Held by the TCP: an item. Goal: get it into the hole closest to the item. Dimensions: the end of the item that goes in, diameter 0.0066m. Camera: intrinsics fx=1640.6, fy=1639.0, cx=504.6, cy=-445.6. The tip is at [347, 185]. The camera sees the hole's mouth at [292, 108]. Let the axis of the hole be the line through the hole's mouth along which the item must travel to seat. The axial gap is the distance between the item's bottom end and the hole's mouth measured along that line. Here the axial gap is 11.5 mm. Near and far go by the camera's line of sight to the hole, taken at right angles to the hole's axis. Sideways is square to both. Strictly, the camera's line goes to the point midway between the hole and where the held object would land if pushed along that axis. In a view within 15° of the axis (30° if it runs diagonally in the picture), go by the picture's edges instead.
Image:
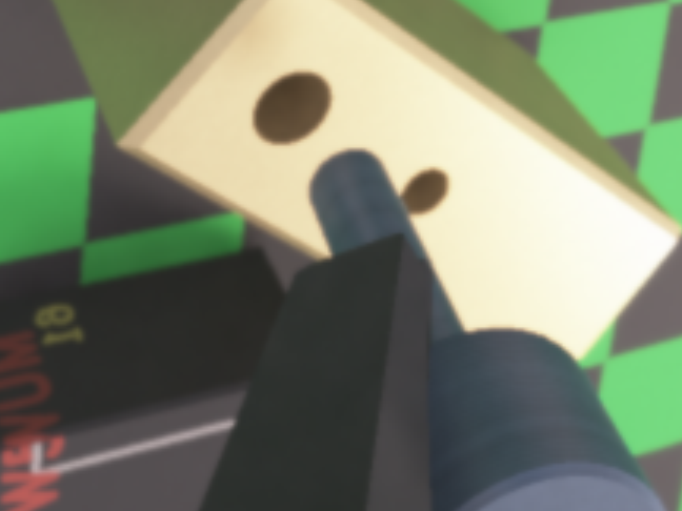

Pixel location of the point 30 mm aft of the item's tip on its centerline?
[467, 452]
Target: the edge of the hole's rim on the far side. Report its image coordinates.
[309, 135]
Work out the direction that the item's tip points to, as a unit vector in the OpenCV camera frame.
[-0.34, -0.22, 0.91]
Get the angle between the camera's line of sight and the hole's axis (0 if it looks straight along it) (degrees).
41.0°
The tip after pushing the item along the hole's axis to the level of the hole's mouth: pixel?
[298, 104]
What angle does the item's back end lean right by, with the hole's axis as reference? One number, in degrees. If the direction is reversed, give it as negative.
-4.5
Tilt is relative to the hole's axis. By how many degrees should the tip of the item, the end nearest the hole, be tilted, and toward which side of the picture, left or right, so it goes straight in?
4.5° to the left
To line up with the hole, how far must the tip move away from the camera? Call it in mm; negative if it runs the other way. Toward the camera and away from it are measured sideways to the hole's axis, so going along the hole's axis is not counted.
0.0
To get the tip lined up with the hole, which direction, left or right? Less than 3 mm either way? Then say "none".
none
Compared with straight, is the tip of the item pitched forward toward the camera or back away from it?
The tip is pitched back away from the camera.
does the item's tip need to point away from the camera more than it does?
no
